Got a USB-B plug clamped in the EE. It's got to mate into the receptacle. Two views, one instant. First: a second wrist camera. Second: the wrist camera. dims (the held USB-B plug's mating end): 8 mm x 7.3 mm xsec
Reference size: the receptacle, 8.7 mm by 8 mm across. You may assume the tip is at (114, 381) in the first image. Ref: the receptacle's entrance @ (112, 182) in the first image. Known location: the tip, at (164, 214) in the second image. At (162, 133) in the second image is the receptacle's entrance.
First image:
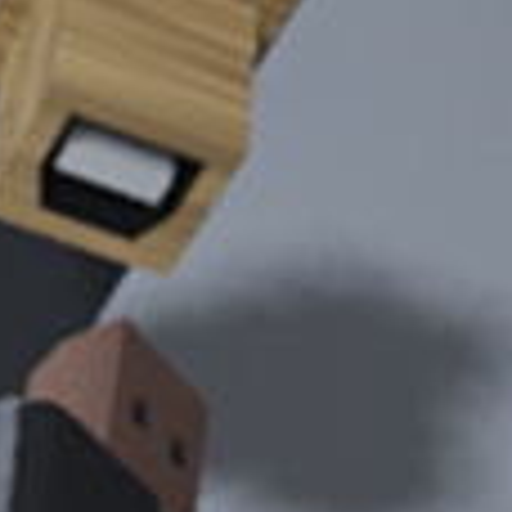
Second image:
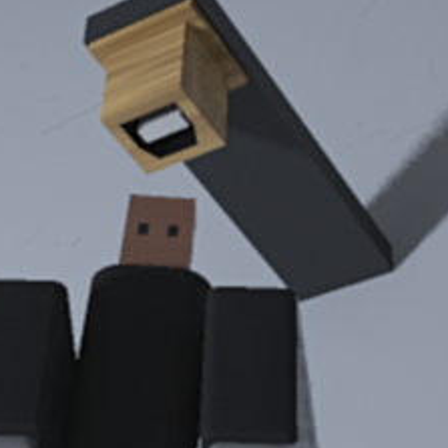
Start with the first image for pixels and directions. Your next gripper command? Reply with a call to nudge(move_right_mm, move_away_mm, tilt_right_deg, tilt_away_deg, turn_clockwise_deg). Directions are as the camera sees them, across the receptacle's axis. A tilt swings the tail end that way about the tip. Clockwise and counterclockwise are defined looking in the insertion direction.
nudge(-1.2, -0.4, 2, 2, -31)
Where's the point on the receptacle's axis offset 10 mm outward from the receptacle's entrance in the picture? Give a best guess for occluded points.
(100, 305)
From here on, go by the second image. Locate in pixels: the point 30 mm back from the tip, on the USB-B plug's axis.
(134, 420)
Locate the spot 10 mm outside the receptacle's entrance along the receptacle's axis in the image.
(158, 187)
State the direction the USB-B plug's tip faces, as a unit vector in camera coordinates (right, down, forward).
[0.08, -0.77, 0.64]
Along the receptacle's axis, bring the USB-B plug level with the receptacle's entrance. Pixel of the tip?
(171, 129)
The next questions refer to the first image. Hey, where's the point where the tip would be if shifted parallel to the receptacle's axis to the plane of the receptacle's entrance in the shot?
(132, 189)
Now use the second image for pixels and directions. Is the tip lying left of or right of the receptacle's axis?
right
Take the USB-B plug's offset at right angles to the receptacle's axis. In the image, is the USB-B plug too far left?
No
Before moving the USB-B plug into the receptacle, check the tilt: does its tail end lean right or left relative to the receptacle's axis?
left
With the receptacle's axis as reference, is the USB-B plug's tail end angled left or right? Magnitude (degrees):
left, 3°
